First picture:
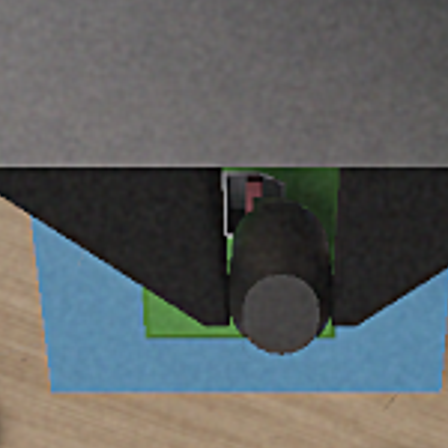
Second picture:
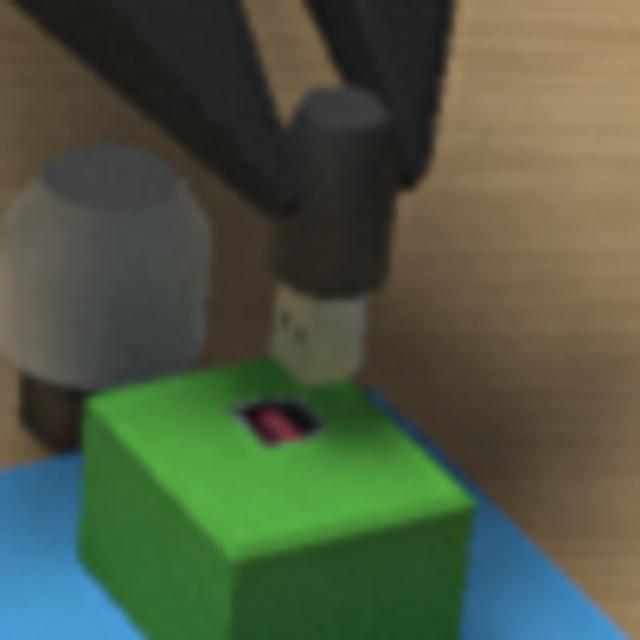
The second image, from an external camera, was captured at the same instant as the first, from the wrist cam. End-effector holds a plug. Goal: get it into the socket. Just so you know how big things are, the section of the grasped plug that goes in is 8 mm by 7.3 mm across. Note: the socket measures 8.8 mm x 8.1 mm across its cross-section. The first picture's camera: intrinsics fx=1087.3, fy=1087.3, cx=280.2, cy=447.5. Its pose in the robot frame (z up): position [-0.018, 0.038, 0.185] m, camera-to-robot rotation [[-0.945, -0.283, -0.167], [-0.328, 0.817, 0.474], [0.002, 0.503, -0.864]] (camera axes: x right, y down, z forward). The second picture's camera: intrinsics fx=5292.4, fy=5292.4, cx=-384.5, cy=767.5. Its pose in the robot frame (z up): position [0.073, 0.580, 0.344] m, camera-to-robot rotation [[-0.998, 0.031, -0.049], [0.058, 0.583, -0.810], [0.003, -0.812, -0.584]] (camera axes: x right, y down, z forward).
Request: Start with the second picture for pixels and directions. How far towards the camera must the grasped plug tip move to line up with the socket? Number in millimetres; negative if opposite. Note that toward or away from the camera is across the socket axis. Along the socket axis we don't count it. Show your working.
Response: The second picture: leading end at [317, 365], socket at [280, 420]
The first picture: leading end at [279, 224], socket at [254, 205]
Let g be the gap along the axis, d the offset away from the second picture's camera, and s the offset to the right in the second picture
s ≈ 3.5 mm
In the second picture it looks 6.4 mm out along the axis: 0.85 g + 0.53 d = 6.4
In the first picture it looks 2.4 mm out along the axis: 0.3 g - 0.85 d + 0.43 s = 2.4
Solving: g = 6.7 mm, d = 1.3 mm
=> 1.3
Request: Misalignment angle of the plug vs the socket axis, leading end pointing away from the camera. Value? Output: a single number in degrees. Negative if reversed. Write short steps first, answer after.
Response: Leading end at [317, 365]
30 mm back along its center line: [341, 125]
If it were straight, that would be at [340, 125]
The difference has a component of 0.8 px farther from the camera
At about 4.48 px/mm, that's 0.8 / 4.48 = 0.2 mm
Its back end leans asin(0.2 / 30) = 0° that way
=> 0
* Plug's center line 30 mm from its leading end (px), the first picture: [281, 308]
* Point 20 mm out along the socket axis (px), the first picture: [251, 253]
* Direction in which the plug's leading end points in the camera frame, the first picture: [-0.01, -0.50, 0.87]
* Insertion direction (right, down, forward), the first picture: [0.00, -0.50, 0.86]
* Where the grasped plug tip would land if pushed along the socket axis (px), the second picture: [313, 417]
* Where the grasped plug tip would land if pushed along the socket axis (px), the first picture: [279, 209]
